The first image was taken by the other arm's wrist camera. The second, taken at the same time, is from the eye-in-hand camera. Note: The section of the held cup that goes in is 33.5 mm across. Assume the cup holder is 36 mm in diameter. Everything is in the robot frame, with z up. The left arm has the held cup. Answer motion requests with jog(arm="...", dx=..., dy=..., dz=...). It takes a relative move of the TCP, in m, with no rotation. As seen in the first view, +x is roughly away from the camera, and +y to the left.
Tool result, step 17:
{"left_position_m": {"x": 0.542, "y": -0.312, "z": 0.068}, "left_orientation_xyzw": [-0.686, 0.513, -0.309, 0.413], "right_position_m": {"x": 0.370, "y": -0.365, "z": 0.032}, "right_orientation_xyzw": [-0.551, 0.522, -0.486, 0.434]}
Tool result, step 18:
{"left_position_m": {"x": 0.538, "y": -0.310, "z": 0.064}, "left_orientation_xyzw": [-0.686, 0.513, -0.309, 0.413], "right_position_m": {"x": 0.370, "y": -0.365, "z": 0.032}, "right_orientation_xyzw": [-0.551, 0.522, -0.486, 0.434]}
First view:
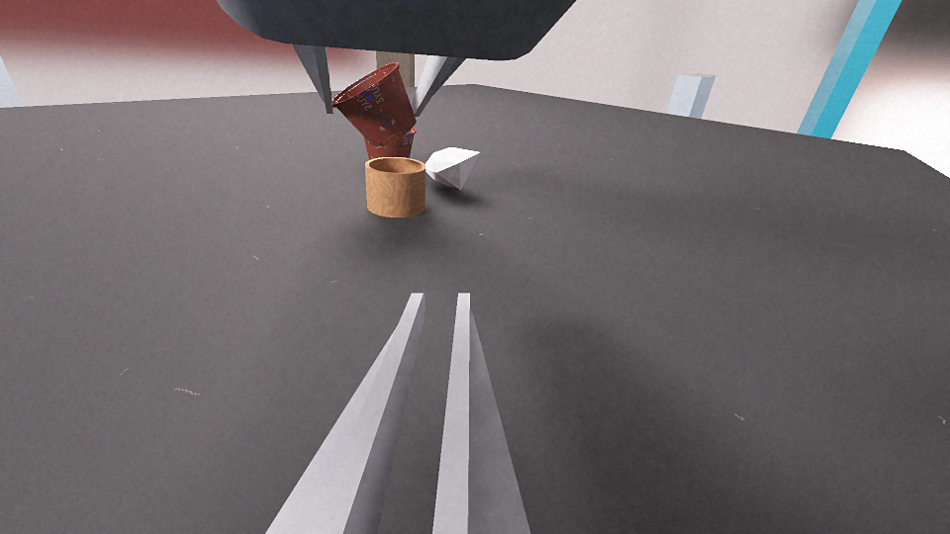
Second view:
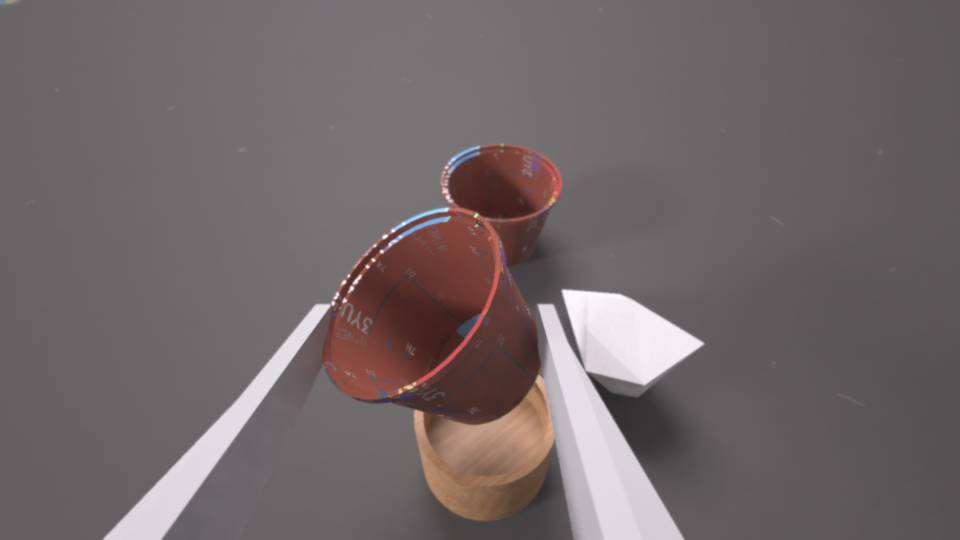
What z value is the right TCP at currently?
0.032 m
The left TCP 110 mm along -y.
jog(arm="left", dx=0.000, dy=-0.110, dz=0.000)
